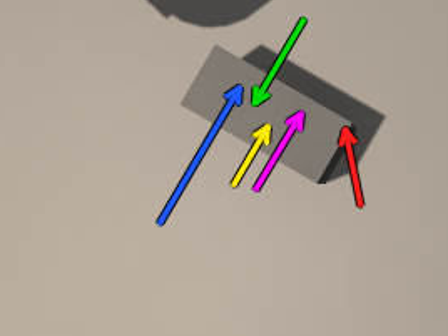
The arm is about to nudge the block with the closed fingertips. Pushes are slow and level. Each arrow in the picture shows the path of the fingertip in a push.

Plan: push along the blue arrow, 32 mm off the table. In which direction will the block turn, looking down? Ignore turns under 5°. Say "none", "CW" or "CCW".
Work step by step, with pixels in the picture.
The push goes from (160, 222) to (239, 88).
In the picture, it goes mostly up.
The center of mass is at (274, 118). Projected to the push's height, it's at (269, 115).
The push's line passes left of the center of mass.
Pushing up, left of the center of mass, turns it clockwise.
Answer: CW
